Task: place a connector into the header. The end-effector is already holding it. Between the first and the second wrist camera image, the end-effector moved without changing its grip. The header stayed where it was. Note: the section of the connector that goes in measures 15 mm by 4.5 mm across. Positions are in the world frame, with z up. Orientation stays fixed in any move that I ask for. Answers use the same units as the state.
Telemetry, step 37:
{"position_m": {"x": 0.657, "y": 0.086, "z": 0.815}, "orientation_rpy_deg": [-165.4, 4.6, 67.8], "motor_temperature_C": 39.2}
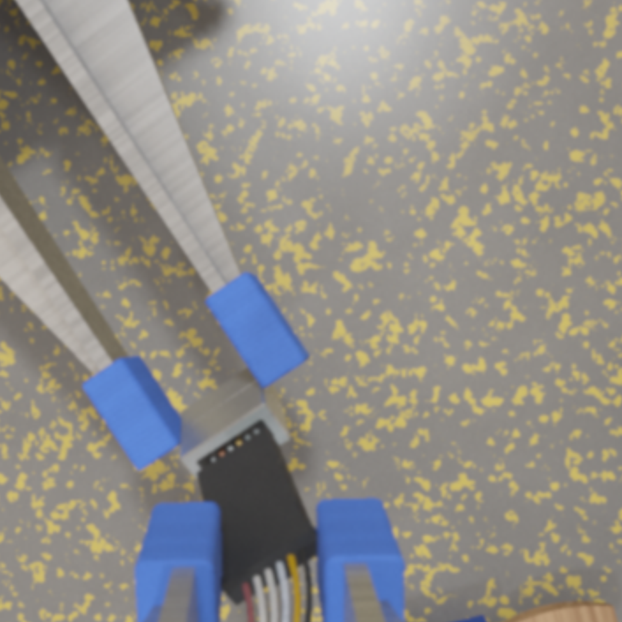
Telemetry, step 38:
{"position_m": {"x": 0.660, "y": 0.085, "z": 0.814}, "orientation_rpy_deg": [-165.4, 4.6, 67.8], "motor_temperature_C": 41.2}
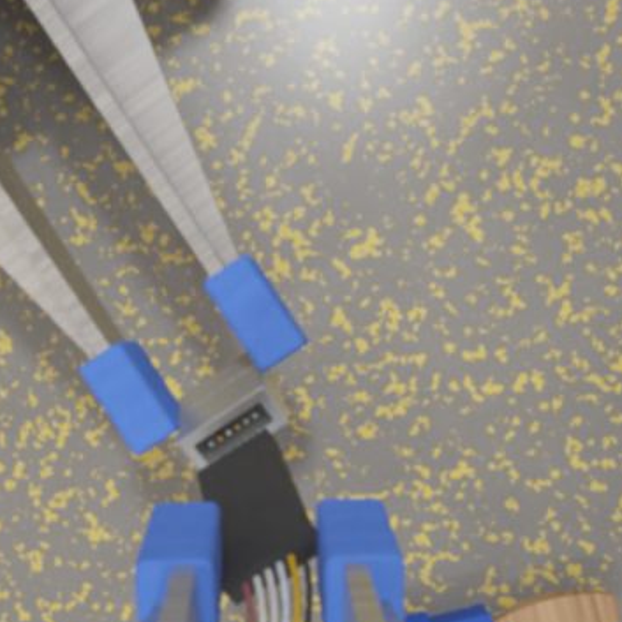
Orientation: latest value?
[-165.4, 4.6, 67.8]
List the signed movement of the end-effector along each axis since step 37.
{"x": 0.003, "y": -0.001, "z": -0.001}
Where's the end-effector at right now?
{"x": 0.660, "y": 0.085, "z": 0.814}
